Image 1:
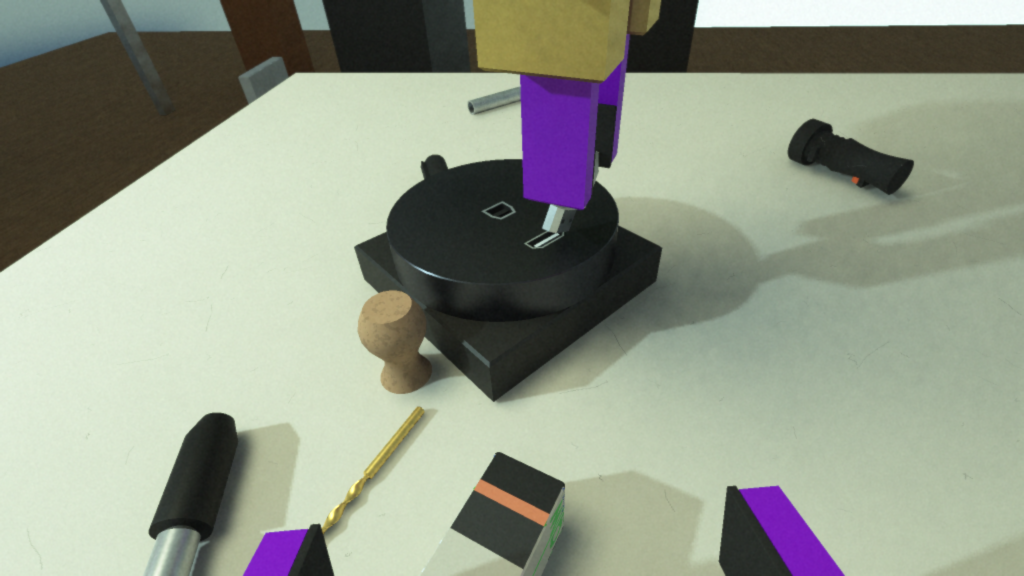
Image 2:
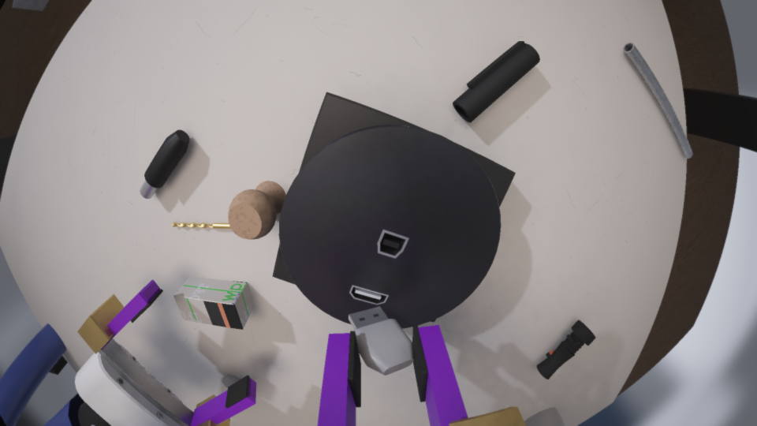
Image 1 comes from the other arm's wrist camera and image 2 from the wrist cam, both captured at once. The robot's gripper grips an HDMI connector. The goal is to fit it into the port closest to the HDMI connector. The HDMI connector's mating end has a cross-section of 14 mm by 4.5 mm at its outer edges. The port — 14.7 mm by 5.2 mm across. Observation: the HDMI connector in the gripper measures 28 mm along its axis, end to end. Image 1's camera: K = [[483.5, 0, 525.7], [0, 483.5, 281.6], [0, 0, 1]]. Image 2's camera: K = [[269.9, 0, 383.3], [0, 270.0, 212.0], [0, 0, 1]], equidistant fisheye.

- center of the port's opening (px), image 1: [546, 238]
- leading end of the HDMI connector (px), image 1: [556, 230]
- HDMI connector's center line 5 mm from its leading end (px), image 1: [561, 216]
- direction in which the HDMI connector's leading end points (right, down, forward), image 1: [-0.31, 0.89, 0.35]
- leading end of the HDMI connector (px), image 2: [363, 313]
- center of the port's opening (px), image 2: [368, 296]
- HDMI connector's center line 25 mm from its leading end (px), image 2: [394, 360]
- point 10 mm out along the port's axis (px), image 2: [368, 311]
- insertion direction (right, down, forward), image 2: [-0.06, -0.34, 0.94]
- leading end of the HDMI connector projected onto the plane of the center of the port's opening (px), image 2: [363, 304]
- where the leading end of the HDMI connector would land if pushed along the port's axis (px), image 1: [556, 244]

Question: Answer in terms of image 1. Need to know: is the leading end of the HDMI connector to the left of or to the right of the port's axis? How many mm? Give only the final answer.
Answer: right, 3.5 mm

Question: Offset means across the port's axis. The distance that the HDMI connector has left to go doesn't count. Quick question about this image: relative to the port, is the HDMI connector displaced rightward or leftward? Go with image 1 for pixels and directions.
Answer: It's displaced rightward.

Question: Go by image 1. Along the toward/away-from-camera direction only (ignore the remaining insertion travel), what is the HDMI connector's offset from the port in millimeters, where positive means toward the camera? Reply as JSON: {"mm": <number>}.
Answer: {"mm": 3.7}

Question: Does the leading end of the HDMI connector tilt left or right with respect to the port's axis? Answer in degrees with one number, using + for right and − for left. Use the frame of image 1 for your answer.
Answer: -19

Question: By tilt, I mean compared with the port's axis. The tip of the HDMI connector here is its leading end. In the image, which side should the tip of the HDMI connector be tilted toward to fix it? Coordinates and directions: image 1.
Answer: Right

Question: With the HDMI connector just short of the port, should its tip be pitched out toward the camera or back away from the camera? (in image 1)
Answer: Back away from the camera

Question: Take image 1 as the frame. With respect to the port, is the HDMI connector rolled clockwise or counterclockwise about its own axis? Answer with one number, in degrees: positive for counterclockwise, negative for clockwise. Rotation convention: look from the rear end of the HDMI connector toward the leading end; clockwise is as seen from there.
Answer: 14

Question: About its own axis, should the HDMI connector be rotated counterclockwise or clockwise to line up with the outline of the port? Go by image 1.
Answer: clockwise

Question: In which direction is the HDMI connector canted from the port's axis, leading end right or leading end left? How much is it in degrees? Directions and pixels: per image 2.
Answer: left, 25°

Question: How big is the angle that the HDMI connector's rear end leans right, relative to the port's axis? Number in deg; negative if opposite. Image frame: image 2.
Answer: 25
